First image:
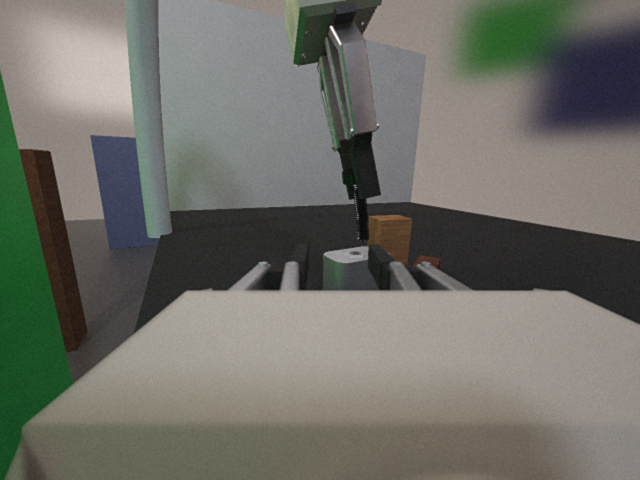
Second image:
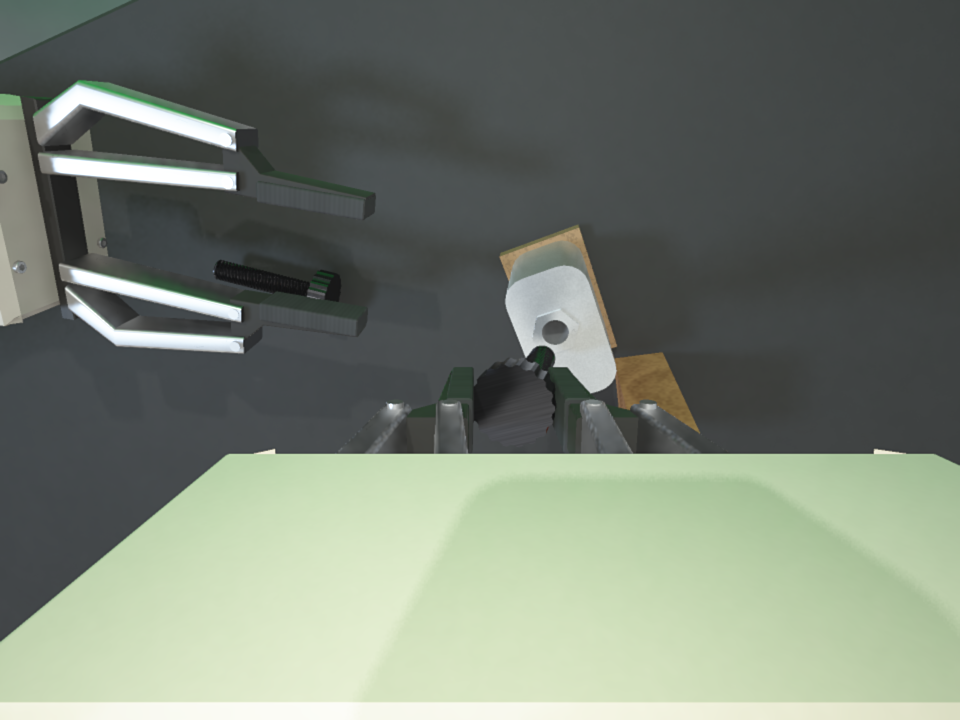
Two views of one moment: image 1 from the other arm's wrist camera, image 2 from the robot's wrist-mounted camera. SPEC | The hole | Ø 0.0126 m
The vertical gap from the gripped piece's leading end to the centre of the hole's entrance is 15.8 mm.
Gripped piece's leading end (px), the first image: [363, 239]
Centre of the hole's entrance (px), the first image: [355, 253]
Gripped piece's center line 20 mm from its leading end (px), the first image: [361, 220]
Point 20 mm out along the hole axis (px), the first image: [356, 233]
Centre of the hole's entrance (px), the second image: [555, 332]
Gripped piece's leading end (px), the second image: [542, 357]
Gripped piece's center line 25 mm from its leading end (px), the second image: [533, 372]
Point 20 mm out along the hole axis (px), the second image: [555, 350]
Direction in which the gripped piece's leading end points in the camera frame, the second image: [0.27, -0.24, 0.93]
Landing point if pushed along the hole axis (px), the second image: [543, 343]
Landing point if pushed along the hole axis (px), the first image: [362, 254]
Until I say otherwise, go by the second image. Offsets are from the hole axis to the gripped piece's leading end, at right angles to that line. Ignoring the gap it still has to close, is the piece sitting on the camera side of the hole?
No
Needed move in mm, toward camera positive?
5.6 mm
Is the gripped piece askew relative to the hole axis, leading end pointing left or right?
Right
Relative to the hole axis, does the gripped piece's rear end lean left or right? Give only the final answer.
Left
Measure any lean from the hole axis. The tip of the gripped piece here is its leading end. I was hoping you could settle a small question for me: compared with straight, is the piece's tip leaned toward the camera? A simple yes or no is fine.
No
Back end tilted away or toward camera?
toward
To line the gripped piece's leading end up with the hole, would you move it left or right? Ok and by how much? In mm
5.7 mm right
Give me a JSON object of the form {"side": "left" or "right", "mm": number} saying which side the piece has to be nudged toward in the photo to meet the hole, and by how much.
{"side": "right", "mm": 5.7}
